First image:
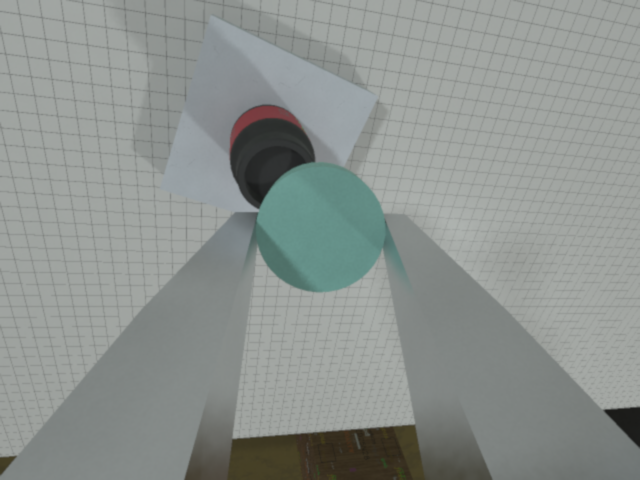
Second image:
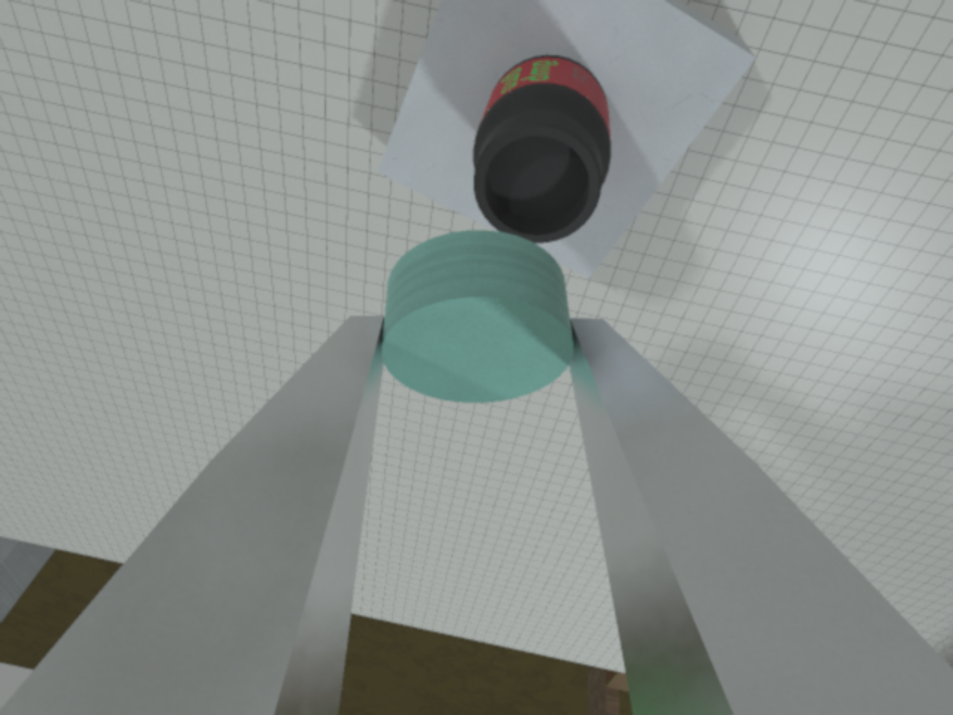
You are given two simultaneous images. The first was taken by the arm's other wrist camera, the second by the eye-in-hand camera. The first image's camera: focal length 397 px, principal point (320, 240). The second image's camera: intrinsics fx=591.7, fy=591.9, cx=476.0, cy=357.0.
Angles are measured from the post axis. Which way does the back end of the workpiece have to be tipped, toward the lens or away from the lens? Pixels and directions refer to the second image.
Toward the lens
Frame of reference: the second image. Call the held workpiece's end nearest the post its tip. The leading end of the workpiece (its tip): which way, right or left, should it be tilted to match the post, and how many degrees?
Right, 11°
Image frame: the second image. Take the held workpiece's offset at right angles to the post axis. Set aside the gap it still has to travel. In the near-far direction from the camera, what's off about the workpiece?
It's too far from the camera.
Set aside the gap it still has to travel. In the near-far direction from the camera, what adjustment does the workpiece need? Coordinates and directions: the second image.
Move it nearer the camera.
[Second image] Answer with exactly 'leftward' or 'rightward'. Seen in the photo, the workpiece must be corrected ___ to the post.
rightward
